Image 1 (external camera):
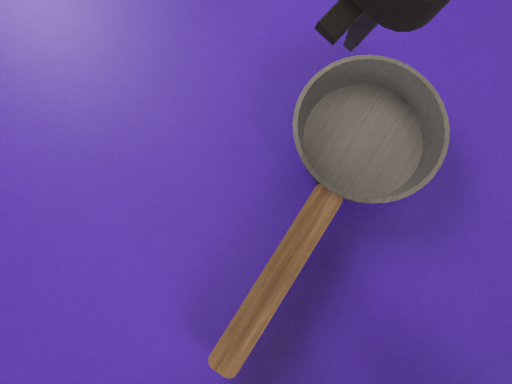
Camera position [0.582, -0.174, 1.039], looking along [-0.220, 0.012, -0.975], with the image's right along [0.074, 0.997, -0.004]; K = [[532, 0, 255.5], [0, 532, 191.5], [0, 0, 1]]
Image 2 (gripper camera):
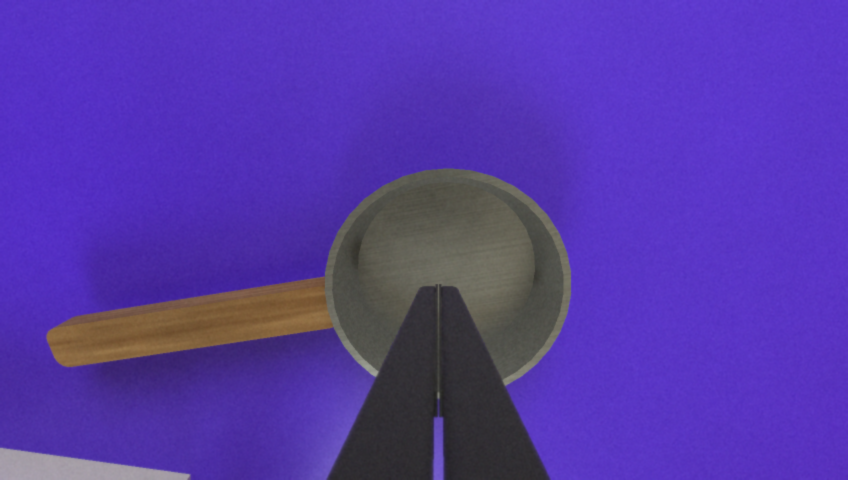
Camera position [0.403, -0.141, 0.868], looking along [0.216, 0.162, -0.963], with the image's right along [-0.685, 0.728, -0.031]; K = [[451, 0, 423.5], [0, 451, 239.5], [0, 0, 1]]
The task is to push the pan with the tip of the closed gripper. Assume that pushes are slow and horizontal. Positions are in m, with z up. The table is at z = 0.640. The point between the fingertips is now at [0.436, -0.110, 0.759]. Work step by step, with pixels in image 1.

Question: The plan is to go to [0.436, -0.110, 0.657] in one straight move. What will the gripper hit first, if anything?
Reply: Path of the gripper's tip: [351, 44] to [328, 109]
Height above the table: 0.119 m to 0.017 m
Nothing is in the way.
Answer: Nothing
